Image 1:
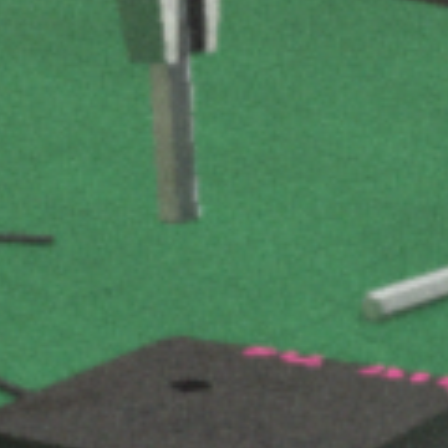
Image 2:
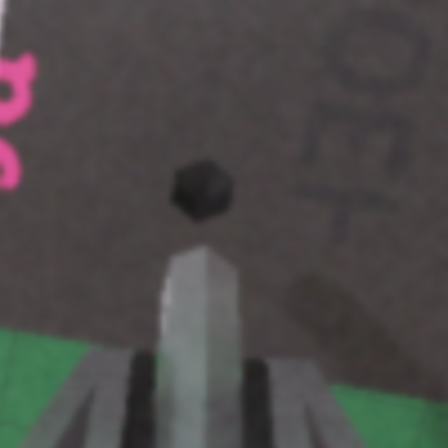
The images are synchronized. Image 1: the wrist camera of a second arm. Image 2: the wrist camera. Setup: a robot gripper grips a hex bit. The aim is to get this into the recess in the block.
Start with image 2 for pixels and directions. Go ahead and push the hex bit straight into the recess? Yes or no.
Yes. It's lined up and straight, so push it straight in.
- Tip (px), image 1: (179, 220)
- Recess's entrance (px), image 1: (190, 385)
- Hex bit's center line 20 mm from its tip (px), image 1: (171, 85)
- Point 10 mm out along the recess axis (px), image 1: (186, 318)
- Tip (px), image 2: (200, 280)
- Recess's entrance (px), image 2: (202, 191)
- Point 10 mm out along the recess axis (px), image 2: (201, 223)
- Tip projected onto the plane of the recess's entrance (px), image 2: (202, 192)
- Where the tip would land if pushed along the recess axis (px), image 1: (189, 385)

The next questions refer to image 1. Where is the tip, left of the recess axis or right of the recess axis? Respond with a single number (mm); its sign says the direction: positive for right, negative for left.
-0.1

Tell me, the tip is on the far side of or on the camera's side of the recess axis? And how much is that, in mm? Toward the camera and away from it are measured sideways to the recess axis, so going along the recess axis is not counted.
Far side, 0.1 mm
